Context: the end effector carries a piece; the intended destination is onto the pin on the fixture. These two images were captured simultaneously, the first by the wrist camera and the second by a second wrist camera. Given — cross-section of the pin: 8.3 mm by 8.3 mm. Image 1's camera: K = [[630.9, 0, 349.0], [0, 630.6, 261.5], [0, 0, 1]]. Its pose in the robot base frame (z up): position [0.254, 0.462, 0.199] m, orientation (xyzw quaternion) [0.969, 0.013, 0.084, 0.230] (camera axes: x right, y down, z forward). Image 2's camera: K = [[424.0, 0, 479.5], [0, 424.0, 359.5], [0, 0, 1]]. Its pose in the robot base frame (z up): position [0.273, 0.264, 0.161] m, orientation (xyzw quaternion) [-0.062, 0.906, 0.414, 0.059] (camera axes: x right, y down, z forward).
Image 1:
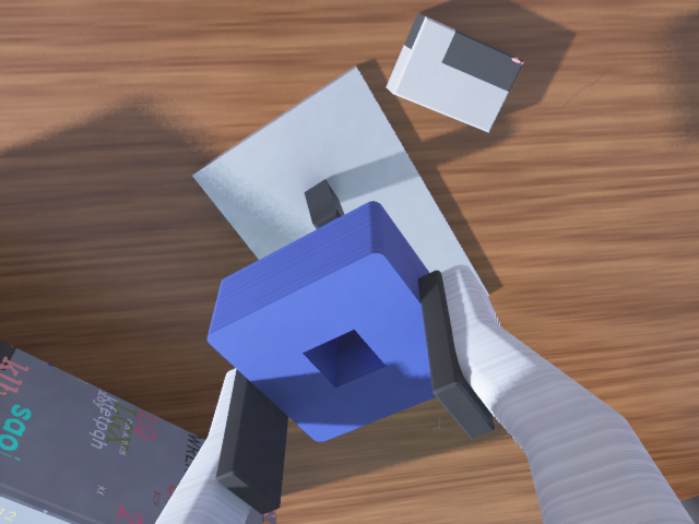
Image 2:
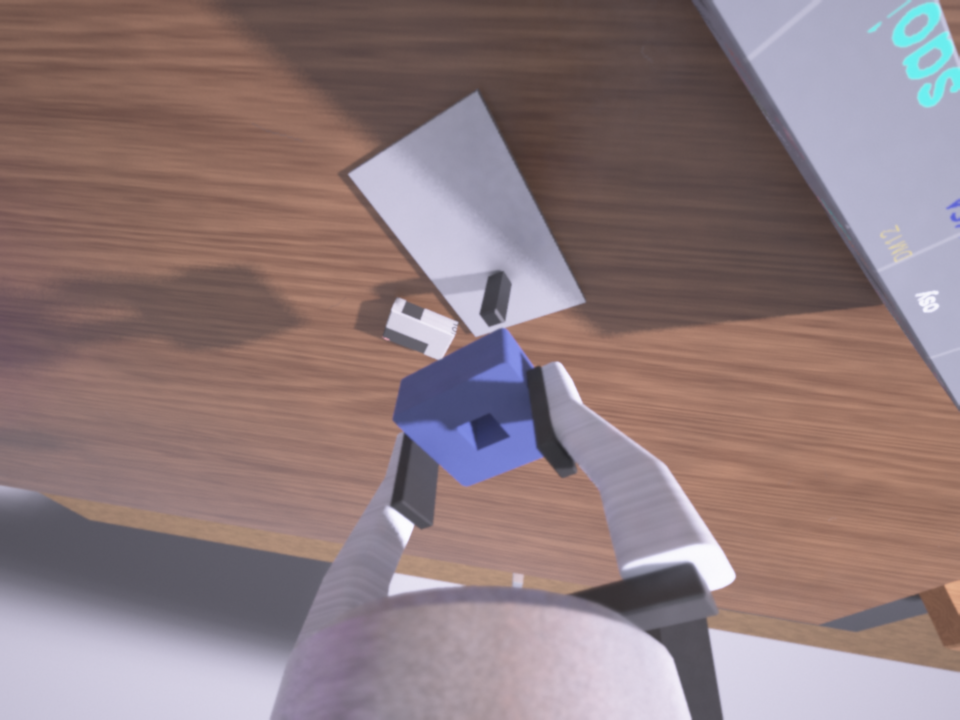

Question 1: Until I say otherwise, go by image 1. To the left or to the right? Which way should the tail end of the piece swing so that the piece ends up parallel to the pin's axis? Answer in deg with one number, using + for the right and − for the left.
11
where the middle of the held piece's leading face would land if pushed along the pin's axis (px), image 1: (324, 233)
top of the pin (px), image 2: (491, 319)
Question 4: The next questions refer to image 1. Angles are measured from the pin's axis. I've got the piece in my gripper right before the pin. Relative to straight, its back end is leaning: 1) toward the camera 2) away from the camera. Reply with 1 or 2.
2
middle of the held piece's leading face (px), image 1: (345, 302)
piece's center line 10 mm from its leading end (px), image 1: (344, 332)
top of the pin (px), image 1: (332, 228)
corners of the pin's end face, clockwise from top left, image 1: (317, 225), (335, 214), (346, 230), (328, 241)
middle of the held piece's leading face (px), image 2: (482, 394)
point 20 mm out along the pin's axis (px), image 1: (342, 258)
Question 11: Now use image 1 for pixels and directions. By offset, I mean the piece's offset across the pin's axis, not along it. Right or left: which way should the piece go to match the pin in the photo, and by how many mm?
Right, 2.7 mm
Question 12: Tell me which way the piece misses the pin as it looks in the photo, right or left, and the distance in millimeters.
Left, 2.7 millimeters
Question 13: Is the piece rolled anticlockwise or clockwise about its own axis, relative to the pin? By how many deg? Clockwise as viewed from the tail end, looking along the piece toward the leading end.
2° anticlockwise
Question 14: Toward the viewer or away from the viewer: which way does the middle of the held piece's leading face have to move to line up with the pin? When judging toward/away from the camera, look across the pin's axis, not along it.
toward
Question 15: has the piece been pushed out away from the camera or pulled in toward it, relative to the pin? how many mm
pushed out away from the camera, 0.9 mm
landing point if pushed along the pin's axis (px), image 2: (497, 317)
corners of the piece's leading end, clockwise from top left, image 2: (398, 380), (504, 324), (563, 407), (466, 448)
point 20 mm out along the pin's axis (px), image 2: (484, 354)
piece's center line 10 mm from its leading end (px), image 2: (483, 414)
